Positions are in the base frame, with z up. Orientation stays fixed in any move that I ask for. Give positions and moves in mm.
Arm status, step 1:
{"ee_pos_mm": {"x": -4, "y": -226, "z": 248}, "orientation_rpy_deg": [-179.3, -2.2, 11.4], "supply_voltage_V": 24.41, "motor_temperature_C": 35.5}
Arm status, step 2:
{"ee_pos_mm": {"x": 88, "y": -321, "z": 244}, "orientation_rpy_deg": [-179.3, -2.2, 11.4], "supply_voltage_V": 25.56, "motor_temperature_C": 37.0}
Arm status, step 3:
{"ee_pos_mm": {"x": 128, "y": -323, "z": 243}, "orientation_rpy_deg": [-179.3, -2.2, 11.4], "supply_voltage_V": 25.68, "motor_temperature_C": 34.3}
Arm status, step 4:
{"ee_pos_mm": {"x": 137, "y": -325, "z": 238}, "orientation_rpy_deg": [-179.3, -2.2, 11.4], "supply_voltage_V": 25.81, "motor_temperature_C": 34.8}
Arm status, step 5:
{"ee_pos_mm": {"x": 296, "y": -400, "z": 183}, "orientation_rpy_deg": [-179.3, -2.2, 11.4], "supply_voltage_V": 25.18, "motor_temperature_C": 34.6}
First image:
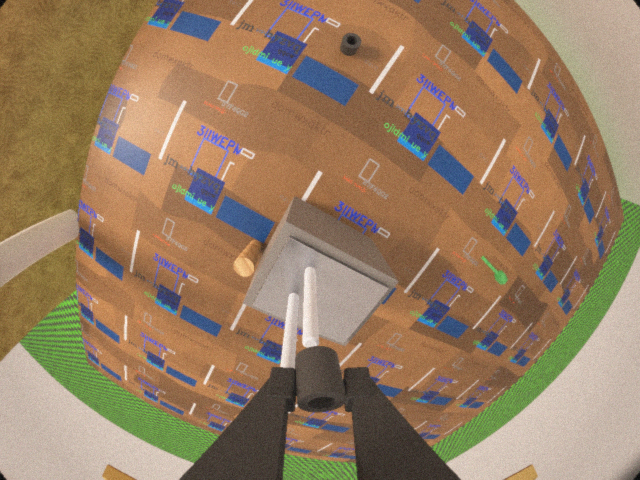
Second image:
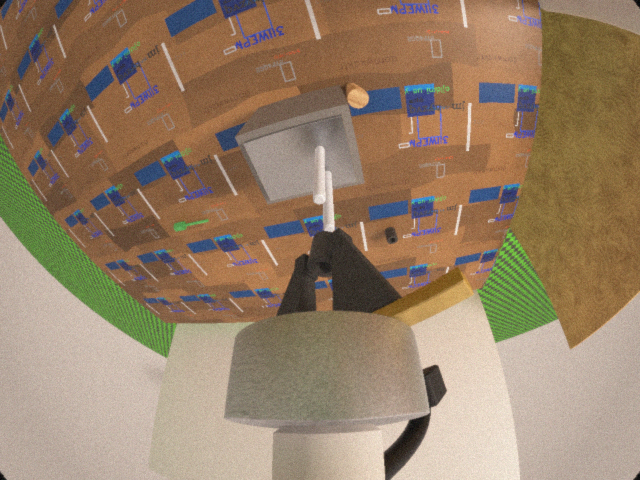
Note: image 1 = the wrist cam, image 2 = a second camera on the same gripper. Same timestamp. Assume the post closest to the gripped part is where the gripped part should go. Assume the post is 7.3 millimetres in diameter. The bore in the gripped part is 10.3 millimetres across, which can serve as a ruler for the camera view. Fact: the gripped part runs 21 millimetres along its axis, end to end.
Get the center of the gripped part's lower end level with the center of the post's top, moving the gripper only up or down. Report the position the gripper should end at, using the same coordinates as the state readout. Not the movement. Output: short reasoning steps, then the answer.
Now at {"x": 296, "y": -400, "z": 183}
Move by {"x": 0, "y": 0, "z": -9}
x: 296 + 0 = 296
y: -400 + 0 = -400
z: 183 - 9 = 174
So: {"x": 296, "y": -400, "z": 174}
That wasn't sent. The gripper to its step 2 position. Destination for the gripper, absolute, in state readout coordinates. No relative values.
{"x": 88, "y": -321, "z": 244}
